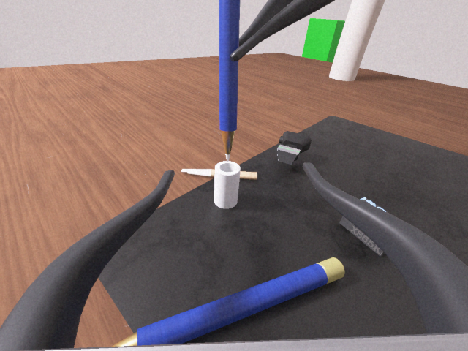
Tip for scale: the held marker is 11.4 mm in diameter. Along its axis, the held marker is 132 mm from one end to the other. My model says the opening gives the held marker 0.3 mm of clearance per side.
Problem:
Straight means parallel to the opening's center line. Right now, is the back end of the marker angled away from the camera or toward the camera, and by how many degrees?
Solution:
Away from the camera, 10 degrees
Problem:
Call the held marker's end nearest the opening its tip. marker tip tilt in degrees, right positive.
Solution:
3
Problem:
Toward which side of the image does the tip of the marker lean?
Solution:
Right
